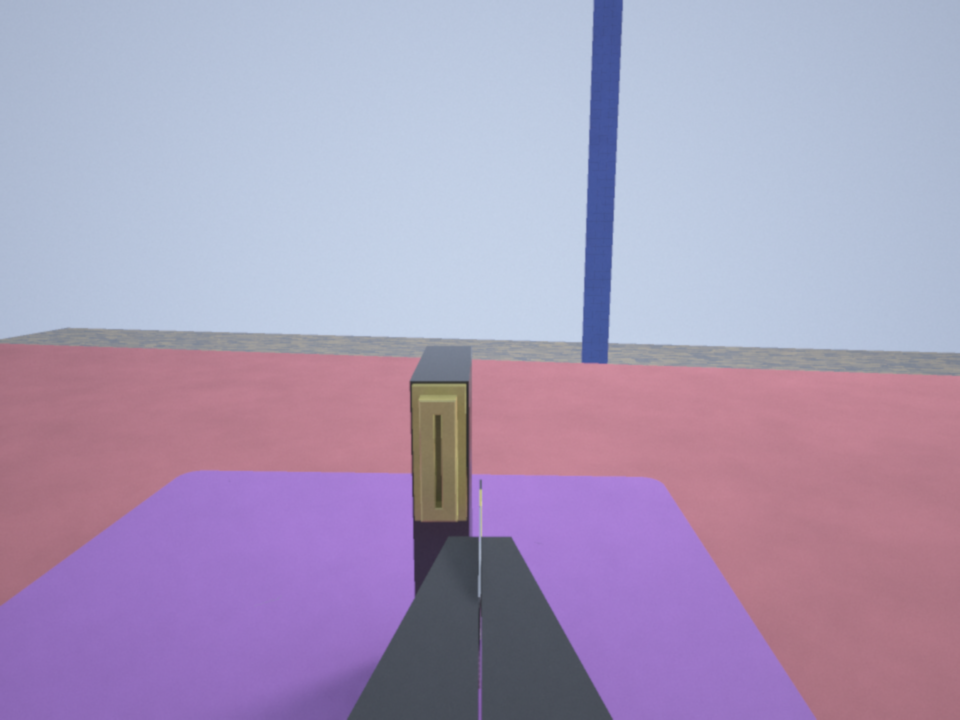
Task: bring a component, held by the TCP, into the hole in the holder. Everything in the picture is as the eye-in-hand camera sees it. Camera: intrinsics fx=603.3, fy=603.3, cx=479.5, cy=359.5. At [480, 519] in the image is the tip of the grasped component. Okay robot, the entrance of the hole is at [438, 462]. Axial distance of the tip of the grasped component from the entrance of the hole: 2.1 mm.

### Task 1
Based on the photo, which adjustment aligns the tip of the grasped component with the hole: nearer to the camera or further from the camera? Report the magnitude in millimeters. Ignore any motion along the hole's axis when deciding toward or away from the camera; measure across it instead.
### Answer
Nearer, 12.1 mm
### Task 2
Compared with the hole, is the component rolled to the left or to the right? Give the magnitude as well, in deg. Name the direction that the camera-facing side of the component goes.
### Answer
0°
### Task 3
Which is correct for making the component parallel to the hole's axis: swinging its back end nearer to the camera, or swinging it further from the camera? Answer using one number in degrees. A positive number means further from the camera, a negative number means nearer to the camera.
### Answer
-10
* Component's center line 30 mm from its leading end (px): [479, 619]
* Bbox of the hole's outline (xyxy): [434, 415, 442, 508]
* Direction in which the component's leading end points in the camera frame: [0.01, -0.37, 0.93]
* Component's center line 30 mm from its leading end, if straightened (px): [481, 594]
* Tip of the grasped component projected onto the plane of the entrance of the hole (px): [480, 515]
